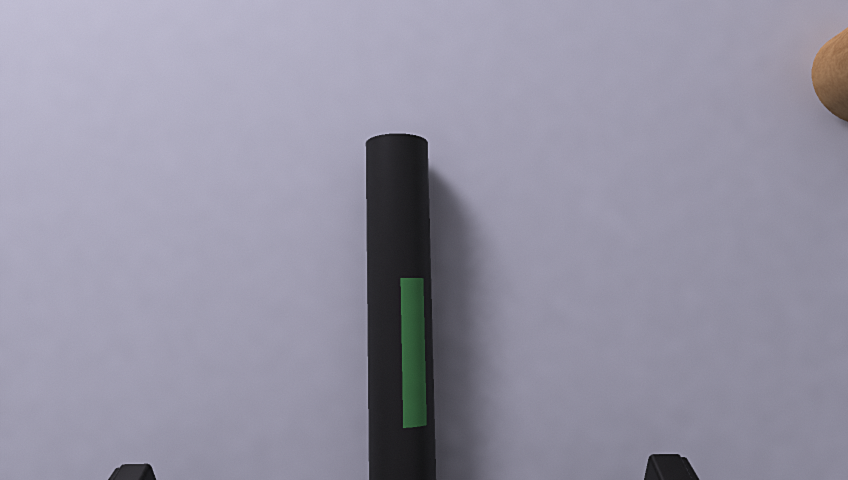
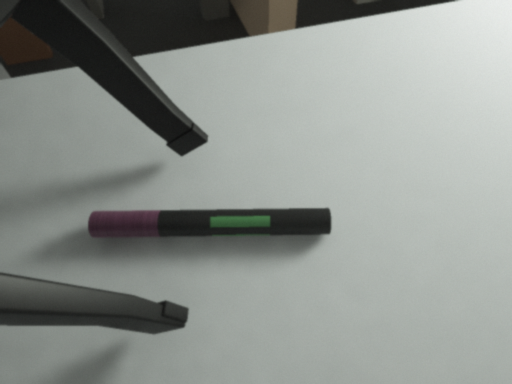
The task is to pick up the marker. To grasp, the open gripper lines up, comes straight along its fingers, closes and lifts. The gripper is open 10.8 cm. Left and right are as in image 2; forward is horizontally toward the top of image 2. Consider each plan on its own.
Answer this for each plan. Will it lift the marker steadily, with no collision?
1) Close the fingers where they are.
Yes
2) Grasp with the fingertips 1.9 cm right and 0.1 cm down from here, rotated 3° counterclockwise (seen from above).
Yes
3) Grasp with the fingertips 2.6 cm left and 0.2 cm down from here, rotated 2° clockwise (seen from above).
Yes
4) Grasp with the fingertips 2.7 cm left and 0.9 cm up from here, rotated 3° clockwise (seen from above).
No
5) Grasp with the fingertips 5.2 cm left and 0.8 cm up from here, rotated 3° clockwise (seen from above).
No
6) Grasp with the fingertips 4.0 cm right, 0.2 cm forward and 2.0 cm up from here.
No
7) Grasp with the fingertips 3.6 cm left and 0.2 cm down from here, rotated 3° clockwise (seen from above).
Yes
